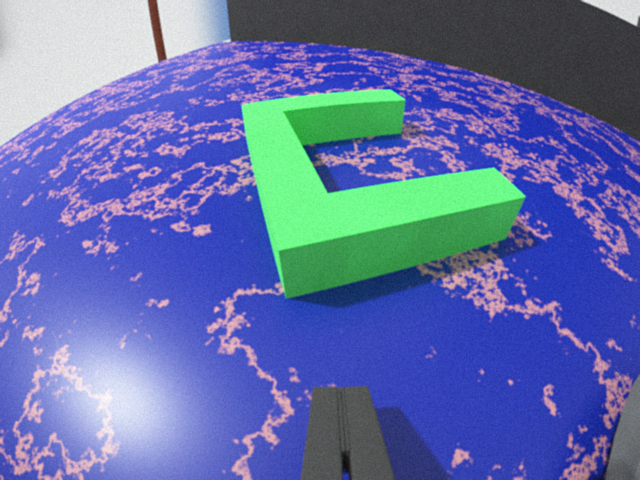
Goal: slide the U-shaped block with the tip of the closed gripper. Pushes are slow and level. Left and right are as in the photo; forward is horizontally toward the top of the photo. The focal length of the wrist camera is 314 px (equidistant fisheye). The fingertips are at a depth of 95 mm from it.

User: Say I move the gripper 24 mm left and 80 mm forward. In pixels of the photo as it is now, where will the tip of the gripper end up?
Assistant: (283, 232)

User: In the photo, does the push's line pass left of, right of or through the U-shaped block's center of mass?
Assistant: Left of it

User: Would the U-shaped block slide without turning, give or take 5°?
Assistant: No

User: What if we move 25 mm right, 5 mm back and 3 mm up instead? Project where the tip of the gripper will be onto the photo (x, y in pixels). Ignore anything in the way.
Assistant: (418, 405)

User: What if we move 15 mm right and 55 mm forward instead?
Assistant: (370, 271)

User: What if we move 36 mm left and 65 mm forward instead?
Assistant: (257, 254)

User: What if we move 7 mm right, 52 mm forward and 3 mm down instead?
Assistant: (352, 281)

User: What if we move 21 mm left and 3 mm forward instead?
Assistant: (276, 388)
